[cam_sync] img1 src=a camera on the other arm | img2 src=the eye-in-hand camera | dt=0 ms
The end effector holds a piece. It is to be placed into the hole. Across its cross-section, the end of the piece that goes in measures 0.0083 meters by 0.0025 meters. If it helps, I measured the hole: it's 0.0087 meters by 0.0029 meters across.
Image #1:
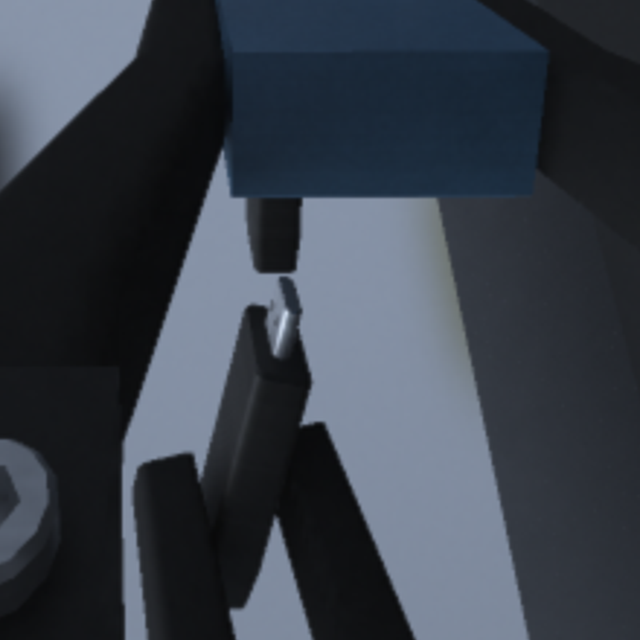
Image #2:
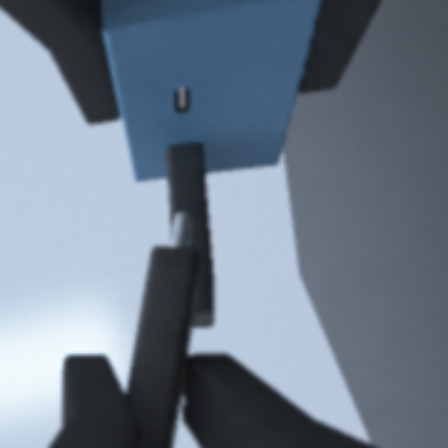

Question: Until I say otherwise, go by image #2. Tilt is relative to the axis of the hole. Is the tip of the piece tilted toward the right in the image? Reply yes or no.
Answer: yes
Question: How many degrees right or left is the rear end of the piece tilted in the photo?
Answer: 12.2° left.
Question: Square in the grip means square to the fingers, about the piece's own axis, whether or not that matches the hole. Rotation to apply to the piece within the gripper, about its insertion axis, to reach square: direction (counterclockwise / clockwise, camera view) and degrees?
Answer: clockwise, 15.1°
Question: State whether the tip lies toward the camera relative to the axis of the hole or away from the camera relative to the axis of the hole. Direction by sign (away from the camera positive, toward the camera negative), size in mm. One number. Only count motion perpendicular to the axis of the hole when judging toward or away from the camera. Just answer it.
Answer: -4
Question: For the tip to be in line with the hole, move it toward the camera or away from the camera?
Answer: Away
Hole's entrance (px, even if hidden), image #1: [301, 108]
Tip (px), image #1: [289, 293]
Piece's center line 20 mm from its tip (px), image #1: [255, 423]
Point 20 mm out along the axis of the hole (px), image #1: [296, 245]
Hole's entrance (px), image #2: [182, 100]
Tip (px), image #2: [183, 222]
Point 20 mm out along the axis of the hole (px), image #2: [190, 204]
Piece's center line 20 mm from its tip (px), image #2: [164, 338]
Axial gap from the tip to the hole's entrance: 25 mm
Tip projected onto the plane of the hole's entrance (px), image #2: [174, 90]
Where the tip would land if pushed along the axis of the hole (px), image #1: [296, 121]
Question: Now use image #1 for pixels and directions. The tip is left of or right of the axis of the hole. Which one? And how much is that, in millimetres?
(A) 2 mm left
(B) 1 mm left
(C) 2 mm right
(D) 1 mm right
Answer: B
